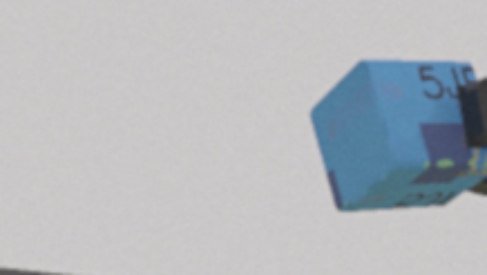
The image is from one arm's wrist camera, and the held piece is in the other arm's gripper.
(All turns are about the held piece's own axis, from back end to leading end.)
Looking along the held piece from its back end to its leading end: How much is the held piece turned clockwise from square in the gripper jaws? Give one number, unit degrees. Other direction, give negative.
12
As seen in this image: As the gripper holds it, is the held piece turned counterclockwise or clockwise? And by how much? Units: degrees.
12 degrees counterclockwise
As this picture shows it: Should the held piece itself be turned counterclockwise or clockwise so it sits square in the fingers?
Clockwise
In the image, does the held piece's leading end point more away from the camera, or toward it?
Toward
